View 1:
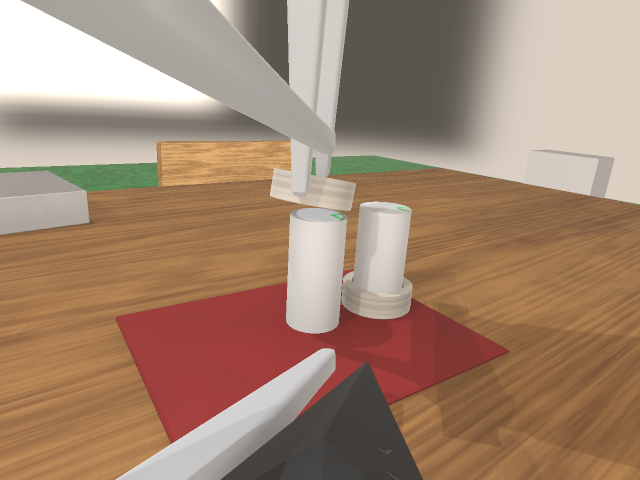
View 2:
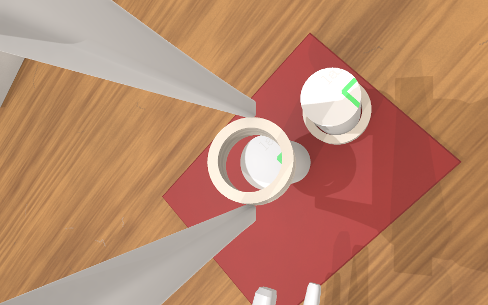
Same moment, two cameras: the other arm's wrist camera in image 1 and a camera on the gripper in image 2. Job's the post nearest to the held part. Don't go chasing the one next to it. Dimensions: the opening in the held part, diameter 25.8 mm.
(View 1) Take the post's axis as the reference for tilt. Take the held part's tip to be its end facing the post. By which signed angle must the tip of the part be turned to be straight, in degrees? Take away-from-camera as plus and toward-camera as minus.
+9.5°

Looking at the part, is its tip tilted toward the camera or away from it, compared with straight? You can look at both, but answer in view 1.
toward

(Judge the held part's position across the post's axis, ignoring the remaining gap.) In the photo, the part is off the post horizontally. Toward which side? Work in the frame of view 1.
The left side

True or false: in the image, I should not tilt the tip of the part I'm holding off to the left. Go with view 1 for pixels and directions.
True

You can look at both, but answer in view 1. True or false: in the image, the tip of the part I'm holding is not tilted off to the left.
False
